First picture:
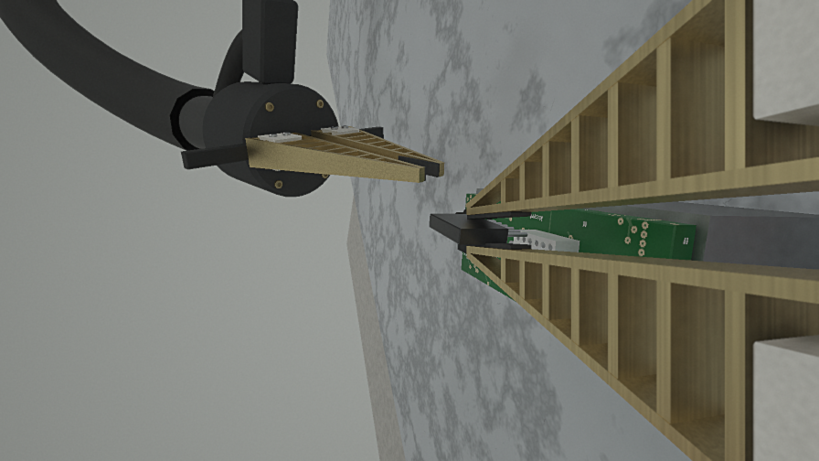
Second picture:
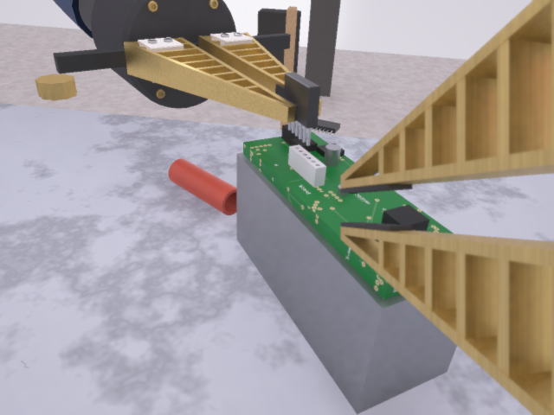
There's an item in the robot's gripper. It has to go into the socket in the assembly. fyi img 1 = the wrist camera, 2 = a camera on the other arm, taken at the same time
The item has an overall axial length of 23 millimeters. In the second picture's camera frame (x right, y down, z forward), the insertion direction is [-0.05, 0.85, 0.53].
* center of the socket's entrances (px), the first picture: [532, 242]
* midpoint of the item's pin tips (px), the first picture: [509, 228]
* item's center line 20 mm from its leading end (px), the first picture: [451, 227]
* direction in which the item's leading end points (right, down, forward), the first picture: [0.94, 0.00, 0.33]
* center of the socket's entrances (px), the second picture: [307, 156]
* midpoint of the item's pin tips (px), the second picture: [298, 137]
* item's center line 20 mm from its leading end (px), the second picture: [301, 87]
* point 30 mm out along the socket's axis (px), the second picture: [313, 84]
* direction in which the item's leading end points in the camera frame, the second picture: [-0.03, 0.86, 0.51]
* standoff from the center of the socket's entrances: 9.1 mm
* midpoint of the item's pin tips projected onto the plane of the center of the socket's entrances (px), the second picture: [296, 157]
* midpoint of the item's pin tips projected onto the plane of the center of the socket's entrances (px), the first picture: [534, 228]

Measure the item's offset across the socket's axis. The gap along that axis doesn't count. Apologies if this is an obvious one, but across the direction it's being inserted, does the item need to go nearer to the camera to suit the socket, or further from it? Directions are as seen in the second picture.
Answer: further

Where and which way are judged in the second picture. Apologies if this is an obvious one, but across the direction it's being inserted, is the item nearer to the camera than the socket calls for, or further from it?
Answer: nearer

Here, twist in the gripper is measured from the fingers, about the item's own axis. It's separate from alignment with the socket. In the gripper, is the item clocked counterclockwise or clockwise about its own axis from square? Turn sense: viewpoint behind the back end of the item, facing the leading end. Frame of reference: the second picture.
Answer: clockwise

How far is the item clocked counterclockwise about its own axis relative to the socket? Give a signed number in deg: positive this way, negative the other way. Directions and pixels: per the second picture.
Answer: -4

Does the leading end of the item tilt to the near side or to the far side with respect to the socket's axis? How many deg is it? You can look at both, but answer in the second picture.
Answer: near side, 1 deg

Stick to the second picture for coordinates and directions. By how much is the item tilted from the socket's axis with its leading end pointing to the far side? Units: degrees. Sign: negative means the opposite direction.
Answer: -1
